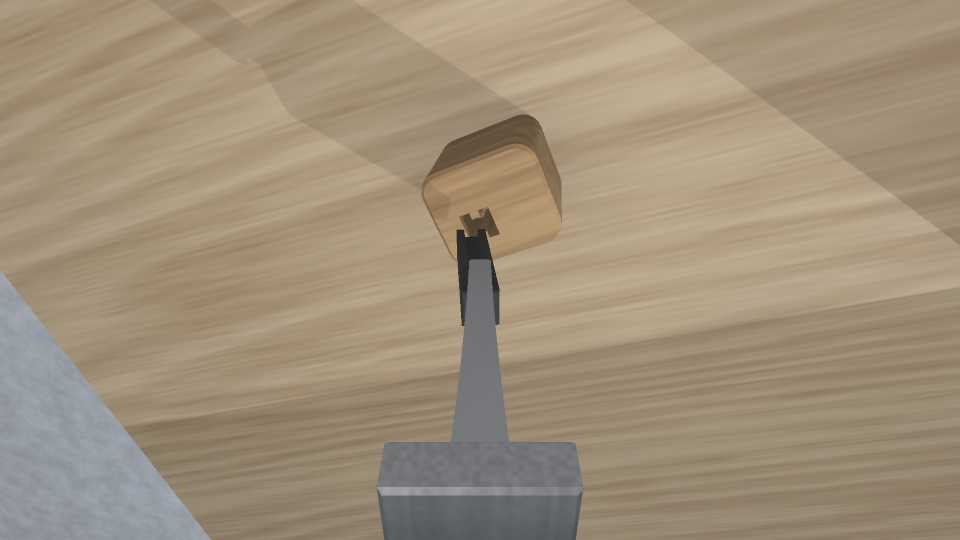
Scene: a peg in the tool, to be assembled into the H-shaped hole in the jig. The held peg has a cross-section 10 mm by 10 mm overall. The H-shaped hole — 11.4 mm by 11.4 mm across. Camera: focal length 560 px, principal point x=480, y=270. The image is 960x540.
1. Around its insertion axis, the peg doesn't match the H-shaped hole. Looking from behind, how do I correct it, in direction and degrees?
Counter-clockwise by 23°
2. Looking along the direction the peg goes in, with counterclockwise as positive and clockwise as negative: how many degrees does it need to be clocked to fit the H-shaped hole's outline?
23°
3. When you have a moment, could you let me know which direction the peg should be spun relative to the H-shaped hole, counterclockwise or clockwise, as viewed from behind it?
Counterclockwise
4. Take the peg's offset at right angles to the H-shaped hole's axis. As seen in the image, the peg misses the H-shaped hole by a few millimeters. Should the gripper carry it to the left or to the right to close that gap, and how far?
To the right, 1.1 mm
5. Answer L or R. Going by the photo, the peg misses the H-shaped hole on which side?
L
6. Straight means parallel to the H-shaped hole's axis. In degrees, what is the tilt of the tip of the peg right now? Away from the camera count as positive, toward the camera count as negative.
+11°
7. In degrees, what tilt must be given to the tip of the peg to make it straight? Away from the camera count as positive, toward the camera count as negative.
-11°
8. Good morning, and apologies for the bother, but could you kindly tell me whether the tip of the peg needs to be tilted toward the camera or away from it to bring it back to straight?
Toward
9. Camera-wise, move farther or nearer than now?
Nearer
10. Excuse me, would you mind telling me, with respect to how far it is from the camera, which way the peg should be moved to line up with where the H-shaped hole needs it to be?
Nearer the camera
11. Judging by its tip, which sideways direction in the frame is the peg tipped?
Left
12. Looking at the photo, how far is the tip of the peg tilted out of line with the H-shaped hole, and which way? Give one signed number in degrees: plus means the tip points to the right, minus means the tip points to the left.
-8°
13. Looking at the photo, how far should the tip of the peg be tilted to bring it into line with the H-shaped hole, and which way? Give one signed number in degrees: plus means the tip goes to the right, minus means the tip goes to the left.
8°
